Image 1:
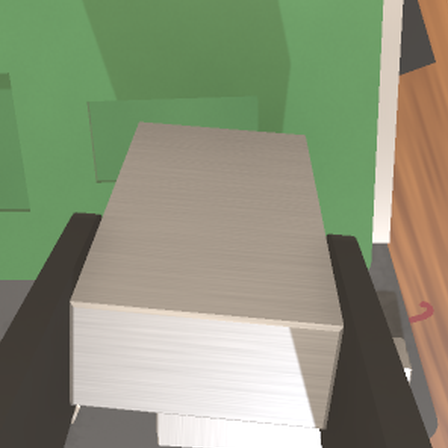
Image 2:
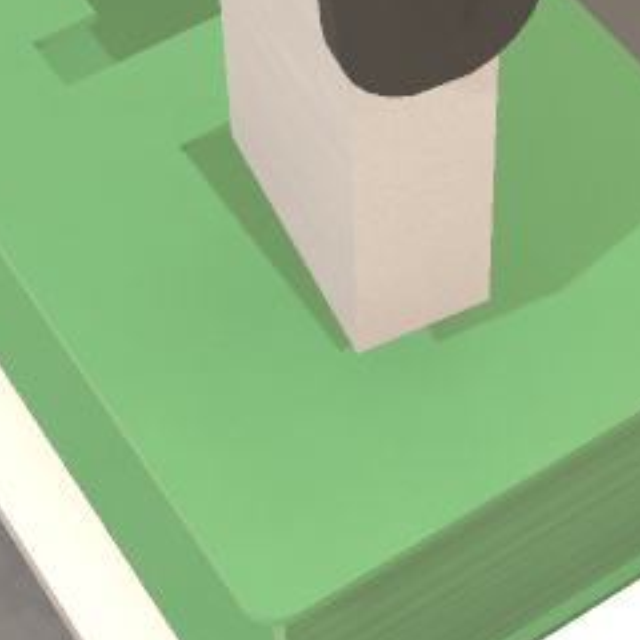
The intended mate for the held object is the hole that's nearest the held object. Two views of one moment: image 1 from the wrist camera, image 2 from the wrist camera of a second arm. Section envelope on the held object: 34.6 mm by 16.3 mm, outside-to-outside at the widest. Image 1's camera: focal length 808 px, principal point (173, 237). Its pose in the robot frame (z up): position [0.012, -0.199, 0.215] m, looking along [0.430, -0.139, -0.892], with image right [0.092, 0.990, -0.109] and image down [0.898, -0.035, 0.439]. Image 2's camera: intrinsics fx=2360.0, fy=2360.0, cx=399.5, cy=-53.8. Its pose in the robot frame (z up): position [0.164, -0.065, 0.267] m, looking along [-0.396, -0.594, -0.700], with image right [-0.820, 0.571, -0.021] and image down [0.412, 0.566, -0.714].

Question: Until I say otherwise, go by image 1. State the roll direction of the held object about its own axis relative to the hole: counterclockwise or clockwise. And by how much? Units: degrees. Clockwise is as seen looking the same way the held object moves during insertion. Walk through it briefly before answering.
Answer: Across its leading end, its midline runs from (140, 157) to (297, 170)
Matched to the hole, that would run from (140, 166) to (298, 161)
So it's rolled about 7° clockwise
Answer: Clockwise, 7°

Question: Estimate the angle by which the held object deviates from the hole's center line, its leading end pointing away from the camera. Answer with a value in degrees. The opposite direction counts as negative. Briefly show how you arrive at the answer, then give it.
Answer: Leading end at (218, 164)
50 mm back along its center line: (209, 277)
If it were straight, that would be at (199, 277)
The difference has a component of 2.7 px toward the camera
At about 5.55 px/mm, that's 2.7 / 5.55 = 0.5 mm
Its back end leans asin(0.5 / 50) = 1° that way, so its leading end points away from the camera
Answer: 1
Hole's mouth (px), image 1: (174, 141)
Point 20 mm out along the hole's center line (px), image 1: (163, 173)
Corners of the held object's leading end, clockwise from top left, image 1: (141, 123), (302, 136), (293, 203), (139, 190)
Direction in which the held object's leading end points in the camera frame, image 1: [0.08, -0.44, 0.90]
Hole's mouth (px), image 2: (324, 209)
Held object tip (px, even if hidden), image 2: (356, 218)
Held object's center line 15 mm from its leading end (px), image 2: (354, 135)
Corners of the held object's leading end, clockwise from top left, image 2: (237, 140), (353, 97), (482, 300), (359, 351)
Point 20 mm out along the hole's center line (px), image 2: (317, 99)
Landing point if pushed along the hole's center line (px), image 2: (359, 274)
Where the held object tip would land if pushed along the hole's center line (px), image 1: (221, 147)

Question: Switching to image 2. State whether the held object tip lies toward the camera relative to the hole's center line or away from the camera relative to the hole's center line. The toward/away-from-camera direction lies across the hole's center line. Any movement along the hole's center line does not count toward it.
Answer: Toward

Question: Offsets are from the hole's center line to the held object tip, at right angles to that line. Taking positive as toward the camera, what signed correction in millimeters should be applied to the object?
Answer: -10.2 mm
